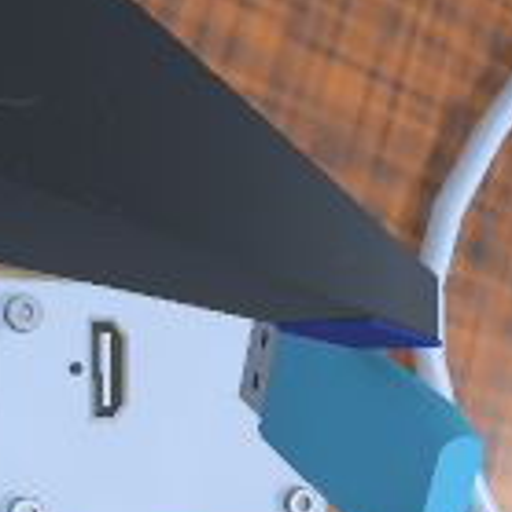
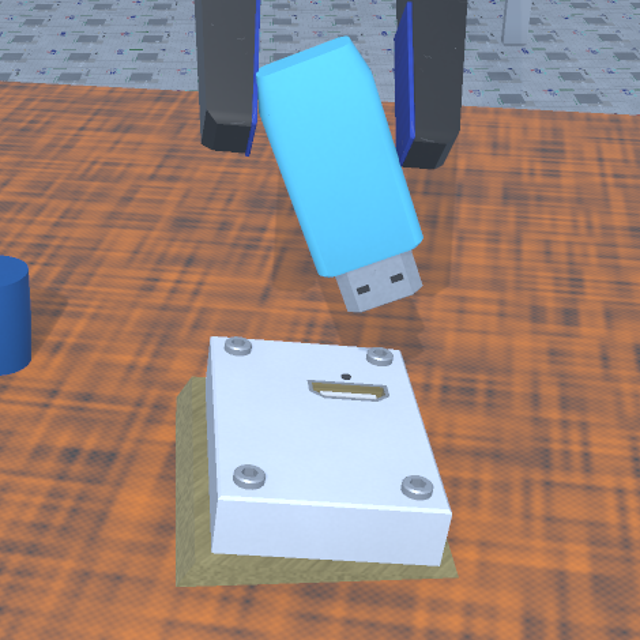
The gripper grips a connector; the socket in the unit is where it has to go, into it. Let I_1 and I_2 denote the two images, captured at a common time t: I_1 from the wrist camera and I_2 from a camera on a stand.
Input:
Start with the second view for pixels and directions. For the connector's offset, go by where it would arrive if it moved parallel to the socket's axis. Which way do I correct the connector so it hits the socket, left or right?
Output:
left

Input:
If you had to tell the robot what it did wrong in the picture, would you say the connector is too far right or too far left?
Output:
I'd say it's too far right.

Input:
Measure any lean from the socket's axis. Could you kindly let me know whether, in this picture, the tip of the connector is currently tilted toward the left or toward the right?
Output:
The tip is tilted toward the right.

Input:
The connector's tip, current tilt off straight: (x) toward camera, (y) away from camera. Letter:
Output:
y

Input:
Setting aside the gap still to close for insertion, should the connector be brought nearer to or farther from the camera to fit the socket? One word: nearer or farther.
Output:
farther

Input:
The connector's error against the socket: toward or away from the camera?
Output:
Toward
